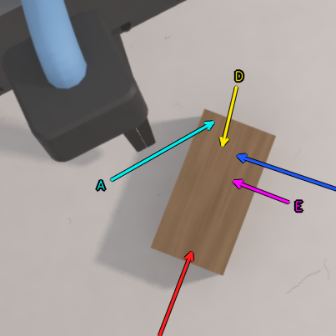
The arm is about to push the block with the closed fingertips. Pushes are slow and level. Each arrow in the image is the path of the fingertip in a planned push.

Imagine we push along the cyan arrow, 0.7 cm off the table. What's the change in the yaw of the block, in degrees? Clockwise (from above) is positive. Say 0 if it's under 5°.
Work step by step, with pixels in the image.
The push goes from (111, 179) to (212, 122).
In the image, it goes mostly right.
The center of mass is at (213, 192).
The push's line passes above the center of mass.
Pushing right, above the center of mass, turns it clockwise.
Answer: 11
